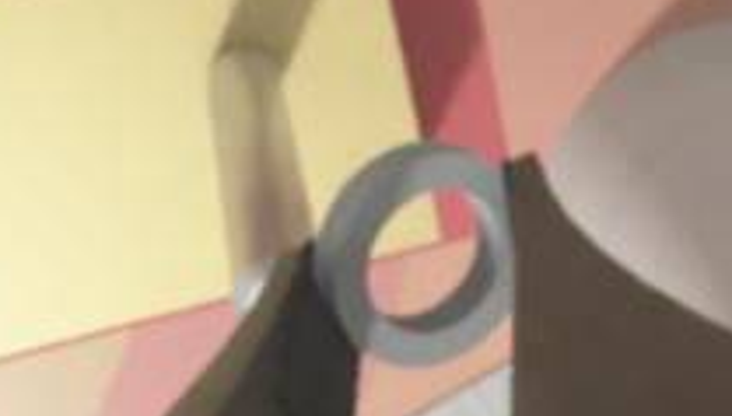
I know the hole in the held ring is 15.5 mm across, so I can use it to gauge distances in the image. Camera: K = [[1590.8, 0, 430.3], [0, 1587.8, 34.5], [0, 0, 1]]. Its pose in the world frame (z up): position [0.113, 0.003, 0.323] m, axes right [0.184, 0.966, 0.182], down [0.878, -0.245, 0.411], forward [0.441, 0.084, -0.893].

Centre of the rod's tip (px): [282, 304]
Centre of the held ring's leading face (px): [413, 245]
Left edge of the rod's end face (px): [246, 313]
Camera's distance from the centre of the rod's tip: 17.4 cm
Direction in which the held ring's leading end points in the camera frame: [-0.48, -0.23, 0.85]
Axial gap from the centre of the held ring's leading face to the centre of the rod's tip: 5 mm
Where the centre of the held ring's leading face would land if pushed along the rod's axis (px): [405, 220]
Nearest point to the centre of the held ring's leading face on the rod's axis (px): [287, 331]

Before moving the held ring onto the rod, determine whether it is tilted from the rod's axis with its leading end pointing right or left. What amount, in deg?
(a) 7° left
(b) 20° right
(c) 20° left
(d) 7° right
c

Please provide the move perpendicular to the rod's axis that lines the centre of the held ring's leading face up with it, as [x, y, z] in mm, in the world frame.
[6.4, -14.9, 0.0]

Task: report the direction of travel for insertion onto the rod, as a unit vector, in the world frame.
[0.00, 0.00, -1.00]

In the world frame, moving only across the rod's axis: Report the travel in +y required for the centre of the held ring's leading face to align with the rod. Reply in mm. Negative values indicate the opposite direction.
-15

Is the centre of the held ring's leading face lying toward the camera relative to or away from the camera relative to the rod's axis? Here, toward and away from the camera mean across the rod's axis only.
Toward

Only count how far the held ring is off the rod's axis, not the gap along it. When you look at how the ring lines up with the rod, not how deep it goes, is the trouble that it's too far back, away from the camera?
No

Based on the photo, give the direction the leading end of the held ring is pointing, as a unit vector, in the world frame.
[0.08, -0.34, -0.94]

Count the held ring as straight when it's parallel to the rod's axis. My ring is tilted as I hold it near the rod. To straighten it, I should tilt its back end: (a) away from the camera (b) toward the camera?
a

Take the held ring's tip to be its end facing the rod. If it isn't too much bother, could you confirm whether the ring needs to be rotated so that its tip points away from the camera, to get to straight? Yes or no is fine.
No
